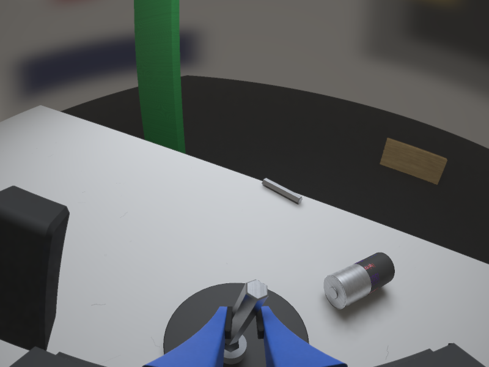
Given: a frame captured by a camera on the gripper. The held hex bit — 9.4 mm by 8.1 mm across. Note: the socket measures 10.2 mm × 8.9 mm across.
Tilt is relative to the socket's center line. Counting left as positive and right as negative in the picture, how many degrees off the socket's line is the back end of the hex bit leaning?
-12°

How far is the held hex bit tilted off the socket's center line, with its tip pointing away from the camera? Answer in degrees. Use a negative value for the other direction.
1

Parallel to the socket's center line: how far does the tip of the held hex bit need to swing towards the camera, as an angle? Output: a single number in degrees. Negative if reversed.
1
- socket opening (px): (230, 343)
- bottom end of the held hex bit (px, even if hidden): (228, 337)
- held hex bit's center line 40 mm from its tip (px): (249, 301)
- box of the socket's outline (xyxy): [222, 336, 238, 351]
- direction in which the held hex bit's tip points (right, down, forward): [-0.25, 0.81, 0.53]
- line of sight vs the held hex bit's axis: 24°
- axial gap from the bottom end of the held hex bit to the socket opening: 11.0 mm
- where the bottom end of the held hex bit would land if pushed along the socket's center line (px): (229, 344)
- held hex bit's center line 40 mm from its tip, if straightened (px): (227, 299)
